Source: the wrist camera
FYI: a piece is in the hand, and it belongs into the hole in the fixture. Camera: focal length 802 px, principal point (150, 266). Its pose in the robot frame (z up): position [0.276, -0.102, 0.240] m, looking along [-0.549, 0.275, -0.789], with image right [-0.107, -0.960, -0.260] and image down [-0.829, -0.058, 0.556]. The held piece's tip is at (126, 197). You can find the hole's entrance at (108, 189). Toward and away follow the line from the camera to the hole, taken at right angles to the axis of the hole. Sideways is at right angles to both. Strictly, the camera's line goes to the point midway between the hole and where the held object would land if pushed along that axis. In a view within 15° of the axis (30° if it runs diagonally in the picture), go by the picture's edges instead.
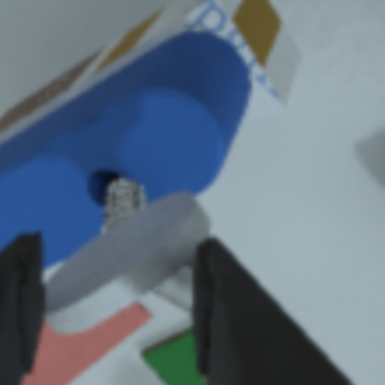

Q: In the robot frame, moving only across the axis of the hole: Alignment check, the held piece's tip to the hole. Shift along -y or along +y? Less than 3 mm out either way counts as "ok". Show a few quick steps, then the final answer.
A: Move right ≈ -3.8 mm, along [-0.56, -0.83, 0.00]
Move to the far side ≈ 1.4 mm, along [-0.83, 0.56, 0.00]
y: -3.8 × -0.83 + 1.4 × 0.56 = 3.9 mm
Answer: +y
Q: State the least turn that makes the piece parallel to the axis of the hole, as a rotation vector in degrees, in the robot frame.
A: [-16, -8, 0]
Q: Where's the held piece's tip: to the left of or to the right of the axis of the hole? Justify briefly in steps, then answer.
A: Tip at (126, 197), hole at (108, 189)
Gap along the axis ≈ 1.3 mm
Pushed straight in, it lands at (128, 194)
Its miss has a component of 19.6 px right
Scale that way ≈ 5.14 px/mm
Offset = 19.6 / 5.14 = 3.8 mm
Answer: right
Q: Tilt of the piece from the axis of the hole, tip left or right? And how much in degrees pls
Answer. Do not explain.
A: left, 9 degrees
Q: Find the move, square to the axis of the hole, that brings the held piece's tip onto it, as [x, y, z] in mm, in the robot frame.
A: [1.0, 3.9, 0.0]
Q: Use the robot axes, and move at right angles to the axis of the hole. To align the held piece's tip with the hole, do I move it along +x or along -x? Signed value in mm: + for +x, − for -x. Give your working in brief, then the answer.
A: Move right ≈ -3.8 mm, along [-0.56, -0.83, 0.00]
Move to the far side ≈ 1.4 mm, along [-0.83, 0.56, 0.00]
x: -3.8 × -0.56 + 1.4 × -0.83 = 1.0 mm
Answer: +1.0
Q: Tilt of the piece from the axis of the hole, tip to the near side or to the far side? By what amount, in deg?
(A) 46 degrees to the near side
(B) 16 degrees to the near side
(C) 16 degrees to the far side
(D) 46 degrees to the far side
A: C
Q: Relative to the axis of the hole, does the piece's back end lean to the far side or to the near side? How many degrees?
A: near side, 16 degrees
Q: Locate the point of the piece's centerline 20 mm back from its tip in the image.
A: (123, 239)
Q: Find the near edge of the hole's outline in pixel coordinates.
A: (117, 173)
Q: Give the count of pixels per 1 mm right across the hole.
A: 5.1
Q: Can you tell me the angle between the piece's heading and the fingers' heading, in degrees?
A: 0 degrees
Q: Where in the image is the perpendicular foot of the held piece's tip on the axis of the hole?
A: (106, 192)
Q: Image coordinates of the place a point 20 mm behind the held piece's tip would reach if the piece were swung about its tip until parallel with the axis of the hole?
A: (93, 254)
